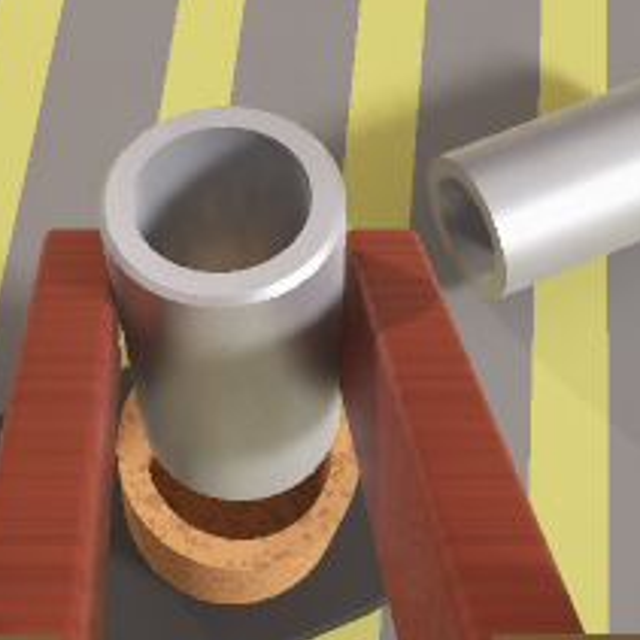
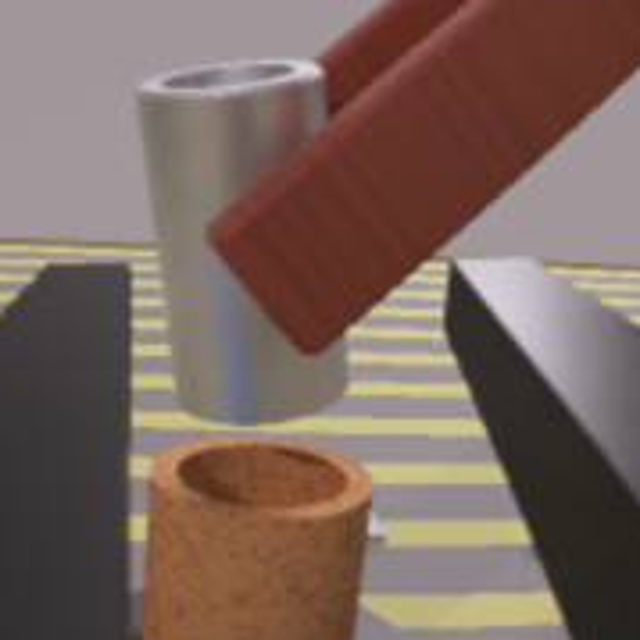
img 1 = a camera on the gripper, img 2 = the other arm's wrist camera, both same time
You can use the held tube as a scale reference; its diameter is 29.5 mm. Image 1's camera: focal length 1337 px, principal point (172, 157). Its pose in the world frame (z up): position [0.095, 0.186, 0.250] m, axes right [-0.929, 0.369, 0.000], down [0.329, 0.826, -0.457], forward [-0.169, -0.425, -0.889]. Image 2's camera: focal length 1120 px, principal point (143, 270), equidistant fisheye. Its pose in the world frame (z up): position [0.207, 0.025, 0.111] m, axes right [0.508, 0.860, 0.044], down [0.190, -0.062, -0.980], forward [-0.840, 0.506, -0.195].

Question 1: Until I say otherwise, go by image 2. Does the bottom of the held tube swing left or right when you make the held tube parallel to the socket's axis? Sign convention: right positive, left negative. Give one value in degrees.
-9
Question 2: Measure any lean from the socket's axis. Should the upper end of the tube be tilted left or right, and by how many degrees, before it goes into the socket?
Right, 9 degrees
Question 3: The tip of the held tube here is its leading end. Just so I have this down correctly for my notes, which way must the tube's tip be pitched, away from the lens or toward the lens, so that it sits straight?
Toward
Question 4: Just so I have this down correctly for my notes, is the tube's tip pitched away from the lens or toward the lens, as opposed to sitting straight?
Away
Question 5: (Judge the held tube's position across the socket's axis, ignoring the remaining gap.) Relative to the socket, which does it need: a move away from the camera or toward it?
away
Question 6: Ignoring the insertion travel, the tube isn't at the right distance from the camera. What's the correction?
Move it farther from the camera.
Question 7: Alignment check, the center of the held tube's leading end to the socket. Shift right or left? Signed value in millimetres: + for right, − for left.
1.1
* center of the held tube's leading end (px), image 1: (240, 407)
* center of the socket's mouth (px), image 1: (238, 444)
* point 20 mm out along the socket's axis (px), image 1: (244, 408)
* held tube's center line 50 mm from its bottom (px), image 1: (222, 211)
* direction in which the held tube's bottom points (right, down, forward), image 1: [0.08, 0.62, 0.78]
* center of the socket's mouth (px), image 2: (262, 474)
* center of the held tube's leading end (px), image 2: (262, 387)
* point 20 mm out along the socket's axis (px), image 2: (270, 364)
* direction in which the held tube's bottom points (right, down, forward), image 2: [0.13, 0.94, 0.30]
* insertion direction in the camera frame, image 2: [-0.04, 0.98, 0.20]
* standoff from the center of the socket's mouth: 16.2 mm
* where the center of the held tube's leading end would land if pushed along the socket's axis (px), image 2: (255, 475)
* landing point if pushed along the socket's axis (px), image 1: (235, 436)
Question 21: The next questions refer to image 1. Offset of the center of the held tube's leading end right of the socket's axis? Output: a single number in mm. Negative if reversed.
-0.7
